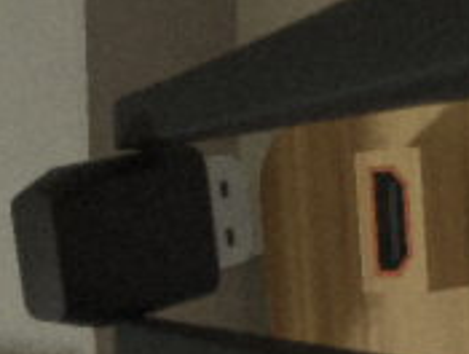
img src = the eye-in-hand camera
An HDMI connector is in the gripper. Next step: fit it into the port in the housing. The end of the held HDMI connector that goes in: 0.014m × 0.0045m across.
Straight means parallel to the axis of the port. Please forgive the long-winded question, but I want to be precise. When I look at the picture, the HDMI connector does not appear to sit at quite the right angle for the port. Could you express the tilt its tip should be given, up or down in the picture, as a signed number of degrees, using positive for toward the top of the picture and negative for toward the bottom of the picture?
-7°
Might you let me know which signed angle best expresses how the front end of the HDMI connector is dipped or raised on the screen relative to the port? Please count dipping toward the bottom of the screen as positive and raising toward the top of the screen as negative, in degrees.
-7°
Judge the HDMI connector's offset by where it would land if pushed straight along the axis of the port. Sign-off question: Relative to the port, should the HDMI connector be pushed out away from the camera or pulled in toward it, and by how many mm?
Out away from the camera, 2.5 mm
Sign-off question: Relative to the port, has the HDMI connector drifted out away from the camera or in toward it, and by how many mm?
In toward the camera, 2.5 mm
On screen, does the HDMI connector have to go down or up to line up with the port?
Down
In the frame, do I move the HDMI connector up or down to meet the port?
down
